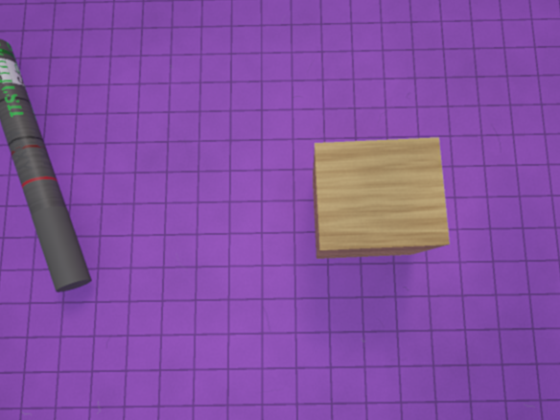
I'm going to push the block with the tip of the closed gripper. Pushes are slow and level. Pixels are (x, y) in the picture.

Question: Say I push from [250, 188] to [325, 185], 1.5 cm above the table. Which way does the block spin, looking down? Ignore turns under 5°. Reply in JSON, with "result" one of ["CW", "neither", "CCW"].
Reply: {"result": "CW"}
